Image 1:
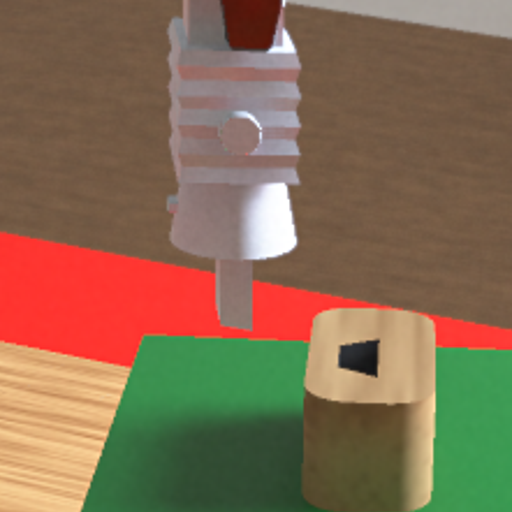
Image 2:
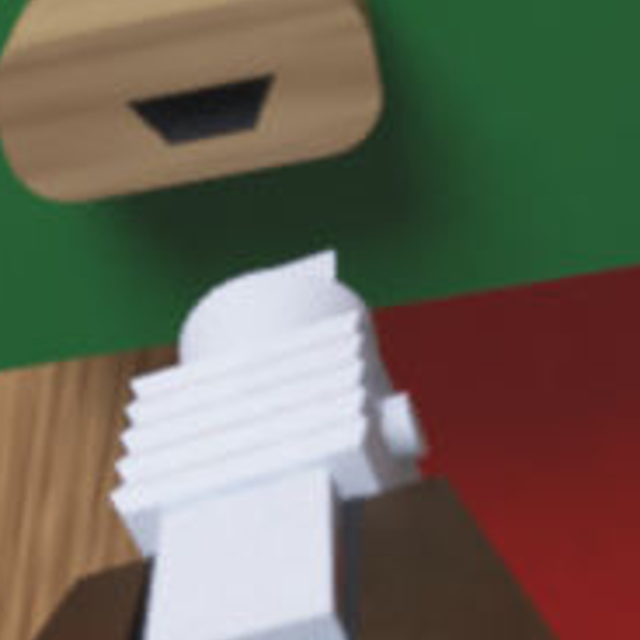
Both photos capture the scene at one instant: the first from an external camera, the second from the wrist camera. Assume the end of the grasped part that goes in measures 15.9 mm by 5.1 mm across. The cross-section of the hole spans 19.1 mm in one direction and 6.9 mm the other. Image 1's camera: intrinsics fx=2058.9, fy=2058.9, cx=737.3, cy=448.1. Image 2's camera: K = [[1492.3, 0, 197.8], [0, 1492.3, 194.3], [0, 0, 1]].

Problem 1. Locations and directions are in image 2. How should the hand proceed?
Twist the grasped part 9° clockwise, as seen from its back end. Shift the grasped part 10 mm to the left and 19 mm nearer to the camera. Then push it straight in.
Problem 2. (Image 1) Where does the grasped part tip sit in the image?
(233, 316)
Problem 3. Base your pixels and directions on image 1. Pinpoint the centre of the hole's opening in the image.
(358, 357)
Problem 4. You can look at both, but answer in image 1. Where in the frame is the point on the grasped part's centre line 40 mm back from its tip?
(232, 83)
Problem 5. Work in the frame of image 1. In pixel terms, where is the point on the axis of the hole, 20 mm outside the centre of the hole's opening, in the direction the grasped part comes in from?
(361, 247)
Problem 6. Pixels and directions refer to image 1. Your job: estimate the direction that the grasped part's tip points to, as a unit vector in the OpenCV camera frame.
[-0.09, 0.92, 0.38]
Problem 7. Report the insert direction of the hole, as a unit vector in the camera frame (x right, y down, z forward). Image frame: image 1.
[-0.10, 0.92, 0.38]
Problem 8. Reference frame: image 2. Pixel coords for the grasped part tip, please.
(279, 286)
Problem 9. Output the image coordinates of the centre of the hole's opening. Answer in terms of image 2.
(206, 113)
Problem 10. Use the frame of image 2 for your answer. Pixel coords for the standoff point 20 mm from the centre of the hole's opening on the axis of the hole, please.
(196, 187)
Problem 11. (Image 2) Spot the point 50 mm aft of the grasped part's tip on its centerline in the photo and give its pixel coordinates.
(272, 564)
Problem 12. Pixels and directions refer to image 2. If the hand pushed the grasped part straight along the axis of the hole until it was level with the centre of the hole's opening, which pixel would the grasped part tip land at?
(280, 253)
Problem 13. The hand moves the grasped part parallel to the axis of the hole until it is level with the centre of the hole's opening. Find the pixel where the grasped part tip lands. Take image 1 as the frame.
(233, 361)
